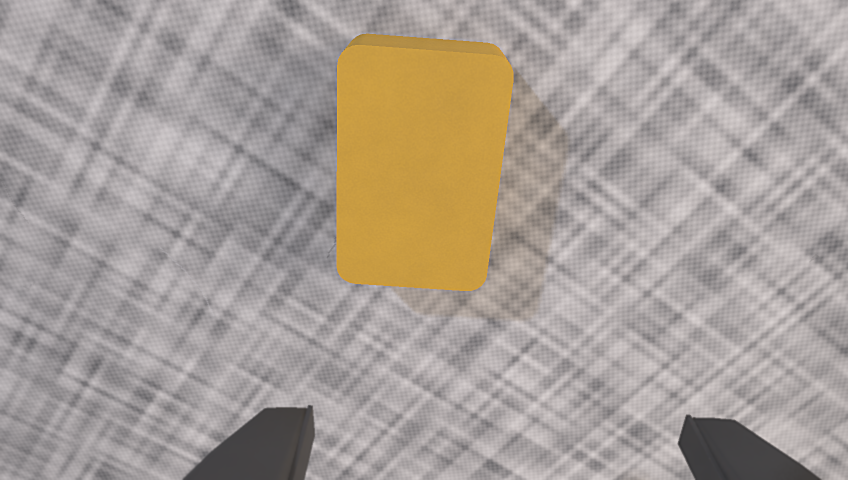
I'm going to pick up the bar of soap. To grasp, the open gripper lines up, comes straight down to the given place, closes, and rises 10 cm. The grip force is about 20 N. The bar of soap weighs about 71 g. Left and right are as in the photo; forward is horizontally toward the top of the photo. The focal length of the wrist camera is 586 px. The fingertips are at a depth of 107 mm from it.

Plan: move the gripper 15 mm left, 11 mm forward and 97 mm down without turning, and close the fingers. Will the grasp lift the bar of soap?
Yes
